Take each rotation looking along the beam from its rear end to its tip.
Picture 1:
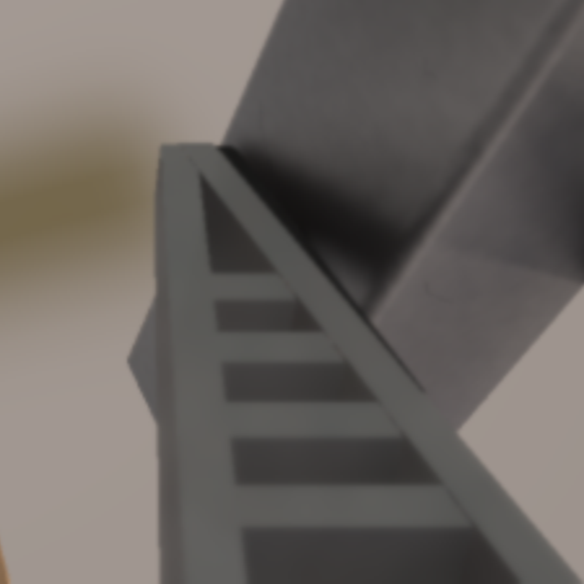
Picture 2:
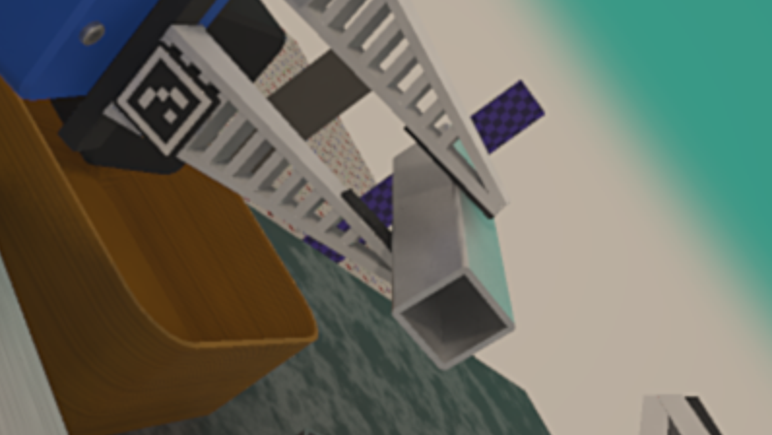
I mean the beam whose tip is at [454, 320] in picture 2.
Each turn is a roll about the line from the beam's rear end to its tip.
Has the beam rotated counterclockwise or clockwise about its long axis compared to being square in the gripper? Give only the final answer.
counterclockwise
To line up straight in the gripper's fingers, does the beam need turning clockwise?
yes
